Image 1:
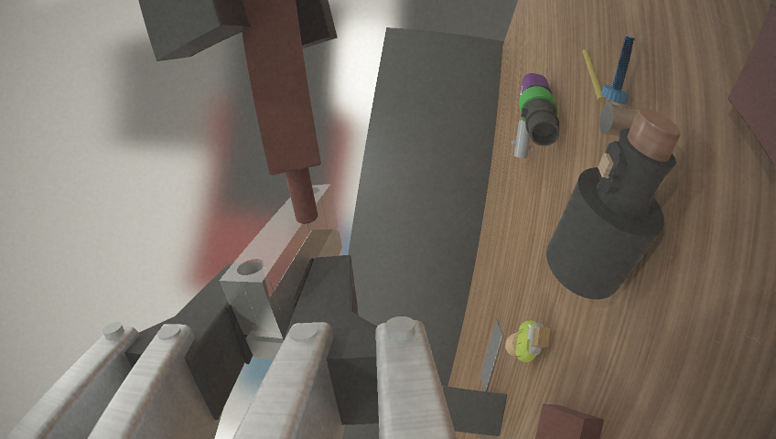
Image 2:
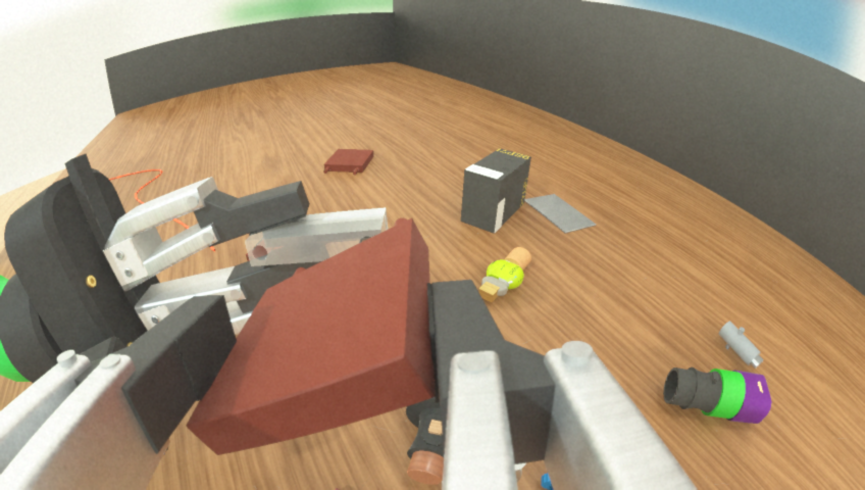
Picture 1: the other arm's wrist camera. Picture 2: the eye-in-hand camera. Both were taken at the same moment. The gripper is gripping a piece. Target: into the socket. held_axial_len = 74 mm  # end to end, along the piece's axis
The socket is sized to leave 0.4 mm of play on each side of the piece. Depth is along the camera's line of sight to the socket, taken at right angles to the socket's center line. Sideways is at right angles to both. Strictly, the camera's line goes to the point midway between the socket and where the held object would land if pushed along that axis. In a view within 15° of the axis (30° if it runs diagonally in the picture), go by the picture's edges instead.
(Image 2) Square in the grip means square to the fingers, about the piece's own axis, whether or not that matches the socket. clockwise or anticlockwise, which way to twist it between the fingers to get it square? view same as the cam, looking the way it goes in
clockwise

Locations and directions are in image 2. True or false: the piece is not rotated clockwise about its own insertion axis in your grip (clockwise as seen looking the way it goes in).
True

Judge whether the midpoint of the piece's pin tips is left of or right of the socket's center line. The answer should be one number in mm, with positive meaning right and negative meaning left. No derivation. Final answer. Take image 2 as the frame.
12

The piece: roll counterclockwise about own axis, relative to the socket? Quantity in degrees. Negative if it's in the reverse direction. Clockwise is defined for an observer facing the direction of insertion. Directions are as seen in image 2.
23

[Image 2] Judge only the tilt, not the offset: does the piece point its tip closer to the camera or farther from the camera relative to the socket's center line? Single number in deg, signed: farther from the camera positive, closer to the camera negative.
0

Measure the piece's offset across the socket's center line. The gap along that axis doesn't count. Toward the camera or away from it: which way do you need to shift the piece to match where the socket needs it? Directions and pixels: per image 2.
Away

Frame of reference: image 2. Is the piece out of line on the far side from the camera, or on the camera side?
On the camera side, 7 mm.
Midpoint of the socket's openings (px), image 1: [285, 221]
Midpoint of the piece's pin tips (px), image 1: [303, 190]
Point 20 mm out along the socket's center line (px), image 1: [267, 145]
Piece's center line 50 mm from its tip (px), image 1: [271, 13]
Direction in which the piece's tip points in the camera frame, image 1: [0.11, 0.88, 0.46]
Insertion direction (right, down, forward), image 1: [0.11, 0.88, 0.45]
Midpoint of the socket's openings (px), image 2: [311, 248]
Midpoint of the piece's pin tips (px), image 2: [349, 250]
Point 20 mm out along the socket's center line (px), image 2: [296, 275]
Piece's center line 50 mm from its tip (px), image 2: [315, 341]
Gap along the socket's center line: 3 mm
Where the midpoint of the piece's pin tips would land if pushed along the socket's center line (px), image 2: [351, 246]
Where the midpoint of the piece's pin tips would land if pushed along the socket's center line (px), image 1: [305, 199]

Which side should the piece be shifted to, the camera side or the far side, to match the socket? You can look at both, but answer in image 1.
The camera side, 13 mm.

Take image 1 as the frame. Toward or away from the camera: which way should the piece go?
Toward the camera
